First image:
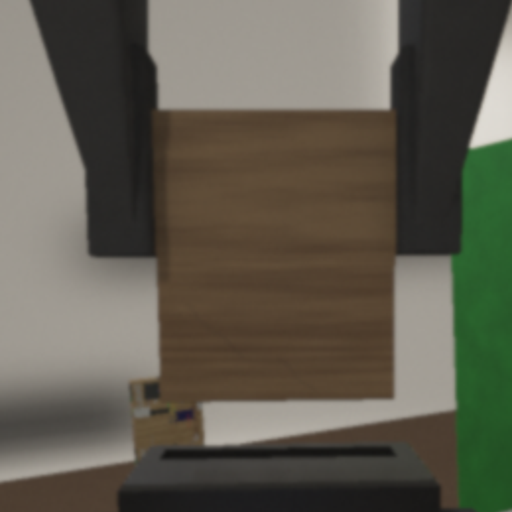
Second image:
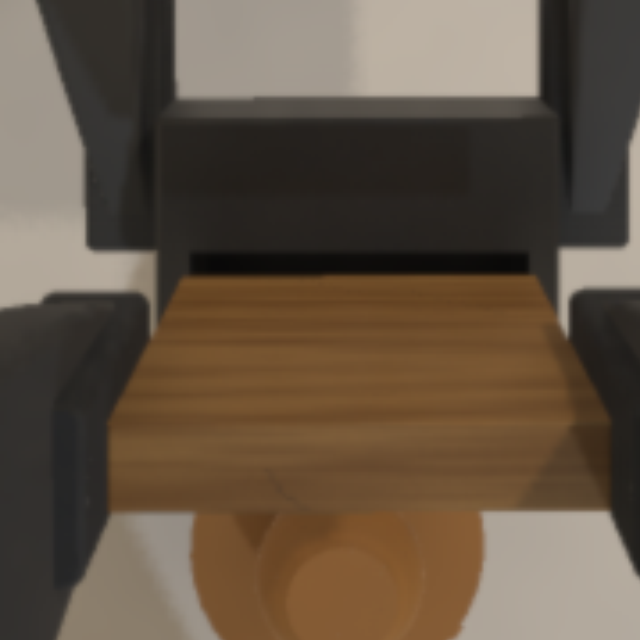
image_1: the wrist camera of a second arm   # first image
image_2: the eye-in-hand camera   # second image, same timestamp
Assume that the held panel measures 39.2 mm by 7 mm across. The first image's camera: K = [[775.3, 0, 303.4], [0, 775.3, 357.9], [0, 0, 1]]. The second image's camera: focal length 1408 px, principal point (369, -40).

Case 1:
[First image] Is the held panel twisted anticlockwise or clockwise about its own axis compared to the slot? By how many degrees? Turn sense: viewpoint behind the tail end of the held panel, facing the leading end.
0.0 degrees
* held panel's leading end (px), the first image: (278, 398)
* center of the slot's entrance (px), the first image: (278, 452)
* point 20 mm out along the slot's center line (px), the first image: (277, 337)
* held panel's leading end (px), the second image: (359, 306)
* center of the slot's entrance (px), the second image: (359, 285)
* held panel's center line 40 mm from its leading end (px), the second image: (359, 433)
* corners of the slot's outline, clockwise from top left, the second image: (188, 252), (528, 251), (528, 318), (189, 319)
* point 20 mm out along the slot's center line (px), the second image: (359, 333)
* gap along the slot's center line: 0.010 m
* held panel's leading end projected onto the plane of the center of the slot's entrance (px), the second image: (359, 285)
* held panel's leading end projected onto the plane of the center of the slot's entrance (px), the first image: (278, 452)
